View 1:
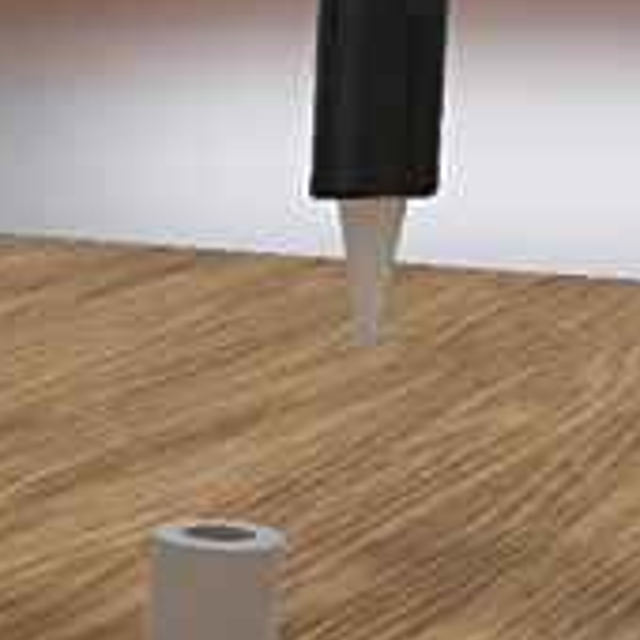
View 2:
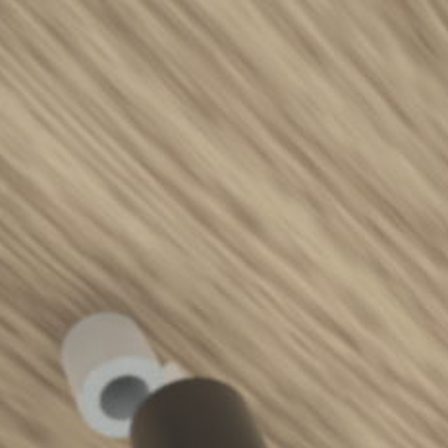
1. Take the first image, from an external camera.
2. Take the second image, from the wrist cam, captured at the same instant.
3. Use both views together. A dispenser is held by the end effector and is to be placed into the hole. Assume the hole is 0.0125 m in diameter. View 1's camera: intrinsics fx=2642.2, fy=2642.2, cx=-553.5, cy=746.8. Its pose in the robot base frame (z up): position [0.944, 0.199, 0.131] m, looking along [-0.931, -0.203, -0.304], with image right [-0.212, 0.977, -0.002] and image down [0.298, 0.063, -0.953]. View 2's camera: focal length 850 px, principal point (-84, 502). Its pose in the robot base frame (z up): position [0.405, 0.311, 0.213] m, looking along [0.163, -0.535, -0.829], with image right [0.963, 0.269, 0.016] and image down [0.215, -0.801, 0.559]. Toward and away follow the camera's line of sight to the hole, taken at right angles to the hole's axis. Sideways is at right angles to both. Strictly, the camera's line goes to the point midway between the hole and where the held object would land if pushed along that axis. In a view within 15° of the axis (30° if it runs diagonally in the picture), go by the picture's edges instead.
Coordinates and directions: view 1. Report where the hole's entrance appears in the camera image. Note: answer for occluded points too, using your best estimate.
(219, 533)
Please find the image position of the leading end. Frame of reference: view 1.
(365, 347)
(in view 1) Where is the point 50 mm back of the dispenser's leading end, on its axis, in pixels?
(380, 42)
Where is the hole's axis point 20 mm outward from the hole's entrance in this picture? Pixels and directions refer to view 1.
(229, 418)
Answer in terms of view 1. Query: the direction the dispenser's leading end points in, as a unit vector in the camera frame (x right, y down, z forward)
[0.01, 0.98, 0.18]
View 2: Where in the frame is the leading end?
(170, 367)
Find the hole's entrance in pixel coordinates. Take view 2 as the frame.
(124, 398)
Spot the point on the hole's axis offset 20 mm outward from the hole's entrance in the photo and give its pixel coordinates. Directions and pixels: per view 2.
(144, 439)
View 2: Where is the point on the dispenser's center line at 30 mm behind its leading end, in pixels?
(194, 444)
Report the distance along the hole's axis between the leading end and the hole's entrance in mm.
31.6 mm
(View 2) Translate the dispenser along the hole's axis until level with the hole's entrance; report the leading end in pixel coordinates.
(133, 308)
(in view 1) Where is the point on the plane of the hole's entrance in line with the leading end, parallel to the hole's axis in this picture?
(346, 530)
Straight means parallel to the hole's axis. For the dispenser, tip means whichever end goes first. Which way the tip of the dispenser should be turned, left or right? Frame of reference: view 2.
It should be turned to the left.
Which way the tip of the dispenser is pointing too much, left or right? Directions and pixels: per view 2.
It points too much to the right.
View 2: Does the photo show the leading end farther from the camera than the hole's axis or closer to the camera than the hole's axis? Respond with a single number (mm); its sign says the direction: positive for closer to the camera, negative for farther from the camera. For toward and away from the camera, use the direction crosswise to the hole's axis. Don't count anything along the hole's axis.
19.8
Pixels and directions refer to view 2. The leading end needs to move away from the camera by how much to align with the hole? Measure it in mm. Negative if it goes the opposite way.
19.8
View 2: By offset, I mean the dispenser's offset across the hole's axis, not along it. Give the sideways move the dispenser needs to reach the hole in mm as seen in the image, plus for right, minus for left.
-11.4 mm
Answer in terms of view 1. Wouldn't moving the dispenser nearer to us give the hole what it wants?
Yes
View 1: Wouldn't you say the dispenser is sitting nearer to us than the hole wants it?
No
